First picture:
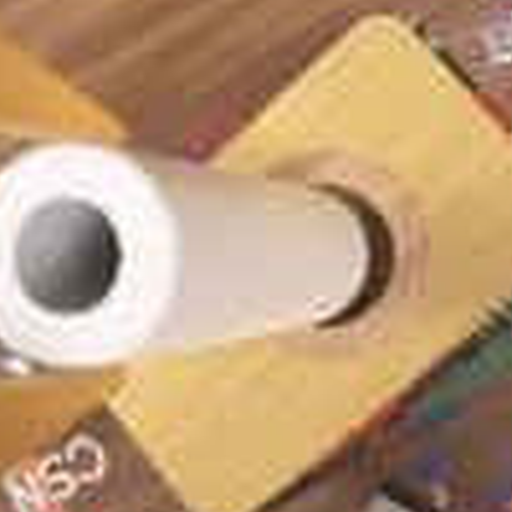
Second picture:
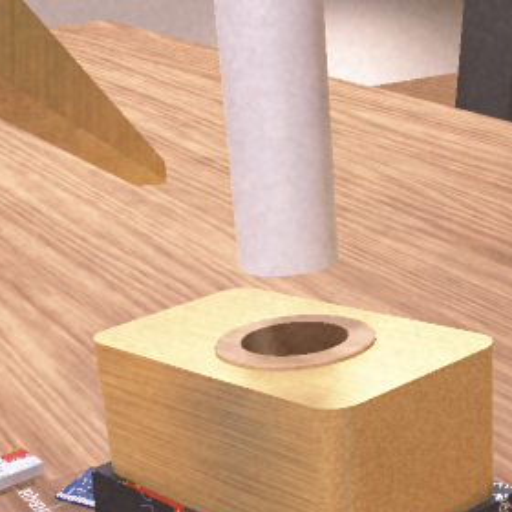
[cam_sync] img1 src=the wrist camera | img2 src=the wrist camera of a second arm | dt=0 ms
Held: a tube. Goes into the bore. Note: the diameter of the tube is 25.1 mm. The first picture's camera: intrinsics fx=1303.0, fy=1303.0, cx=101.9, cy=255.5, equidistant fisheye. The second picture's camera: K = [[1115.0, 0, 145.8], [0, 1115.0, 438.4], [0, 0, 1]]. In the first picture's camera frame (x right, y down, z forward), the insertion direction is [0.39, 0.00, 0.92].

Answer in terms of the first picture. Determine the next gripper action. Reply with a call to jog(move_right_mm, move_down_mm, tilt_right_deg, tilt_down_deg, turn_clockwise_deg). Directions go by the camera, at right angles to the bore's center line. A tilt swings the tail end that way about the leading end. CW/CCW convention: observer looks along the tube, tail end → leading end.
jog(0.0, 0.1, 0, 0, 0)
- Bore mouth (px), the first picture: (324, 256)
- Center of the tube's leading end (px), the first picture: (300, 255)
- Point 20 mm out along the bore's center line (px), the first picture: (300, 256)
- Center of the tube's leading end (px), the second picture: (288, 262)
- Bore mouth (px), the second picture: (294, 338)
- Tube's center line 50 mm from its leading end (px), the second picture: (272, 55)
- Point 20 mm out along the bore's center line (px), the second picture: (288, 262)
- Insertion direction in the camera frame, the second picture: [0.12, 0.92, 0.38]
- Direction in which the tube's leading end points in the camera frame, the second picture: [0.12, 0.92, 0.38]
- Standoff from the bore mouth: 20.0 mm
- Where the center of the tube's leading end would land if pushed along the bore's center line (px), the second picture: (294, 338)
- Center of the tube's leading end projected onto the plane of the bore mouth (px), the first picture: (324, 255)
